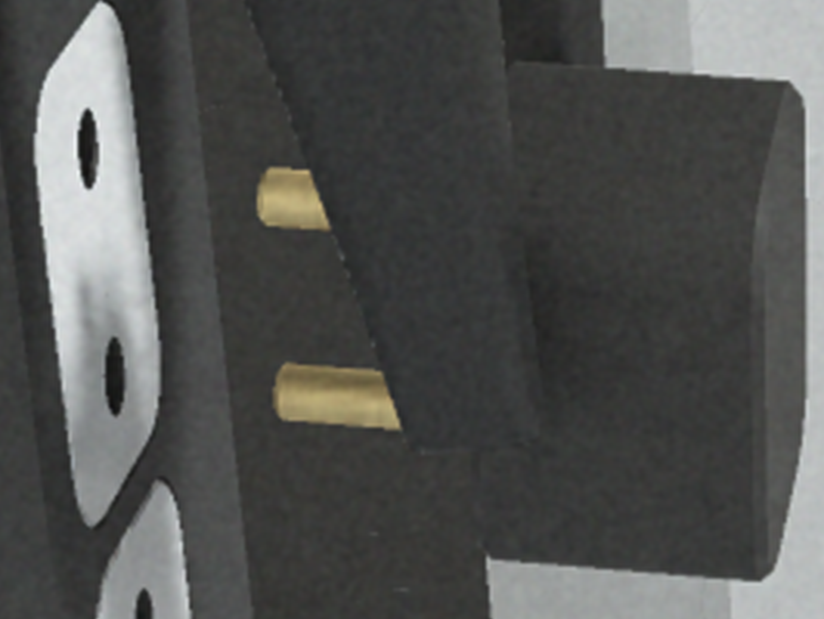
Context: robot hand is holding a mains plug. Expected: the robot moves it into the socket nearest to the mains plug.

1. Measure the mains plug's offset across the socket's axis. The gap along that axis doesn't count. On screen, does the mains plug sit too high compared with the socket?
No

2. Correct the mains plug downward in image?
No

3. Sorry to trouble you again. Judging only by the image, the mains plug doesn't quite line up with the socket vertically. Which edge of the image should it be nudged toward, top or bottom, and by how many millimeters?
Top, 2.6 mm

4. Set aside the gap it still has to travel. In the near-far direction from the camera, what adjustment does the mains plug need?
Move it farther from the camera.

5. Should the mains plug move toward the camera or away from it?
away

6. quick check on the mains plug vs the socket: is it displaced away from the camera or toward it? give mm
toward the camera, 5.1 mm

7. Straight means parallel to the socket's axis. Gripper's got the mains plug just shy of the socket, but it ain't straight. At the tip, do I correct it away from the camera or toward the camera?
Away

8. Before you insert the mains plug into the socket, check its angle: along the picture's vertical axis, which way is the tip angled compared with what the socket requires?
Up

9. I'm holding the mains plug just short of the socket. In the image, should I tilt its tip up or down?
Down
